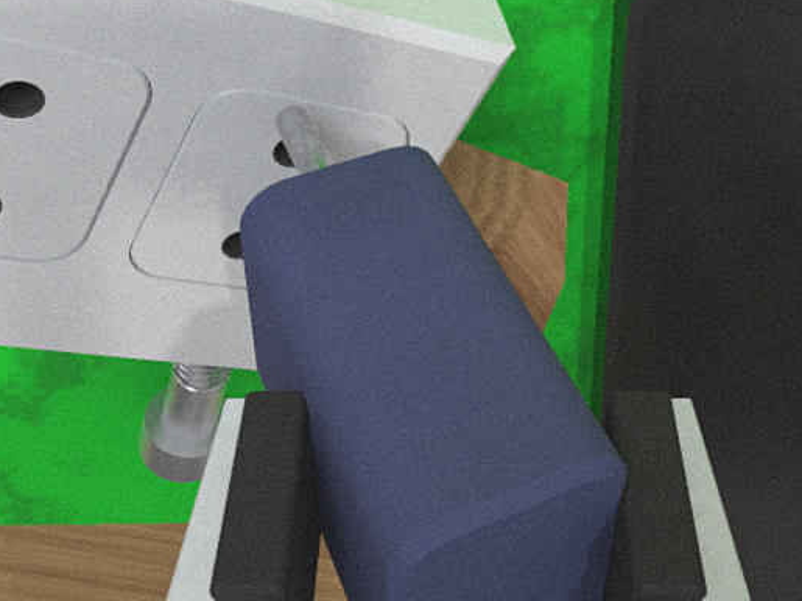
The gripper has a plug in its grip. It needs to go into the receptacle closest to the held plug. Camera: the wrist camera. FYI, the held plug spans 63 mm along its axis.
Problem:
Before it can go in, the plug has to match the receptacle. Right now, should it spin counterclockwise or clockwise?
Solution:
clockwise
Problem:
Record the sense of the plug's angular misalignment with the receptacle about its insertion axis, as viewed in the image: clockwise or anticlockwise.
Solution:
anticlockwise
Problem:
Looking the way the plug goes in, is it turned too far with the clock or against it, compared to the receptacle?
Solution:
Against it
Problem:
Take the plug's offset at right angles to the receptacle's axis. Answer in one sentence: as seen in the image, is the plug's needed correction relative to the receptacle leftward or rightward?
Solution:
Its needed correction is leftward.
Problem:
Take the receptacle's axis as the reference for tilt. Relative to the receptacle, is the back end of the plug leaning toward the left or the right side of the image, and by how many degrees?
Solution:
Toward the right side, 11.3 degrees
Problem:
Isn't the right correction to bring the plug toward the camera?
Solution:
No
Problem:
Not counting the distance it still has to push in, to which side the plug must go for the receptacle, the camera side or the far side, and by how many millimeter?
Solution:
To the far side, 8.1 mm.
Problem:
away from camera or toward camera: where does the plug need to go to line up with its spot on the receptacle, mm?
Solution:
away from camera, 8.1 mm
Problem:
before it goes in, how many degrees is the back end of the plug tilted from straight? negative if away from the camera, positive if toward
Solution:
+2.0°
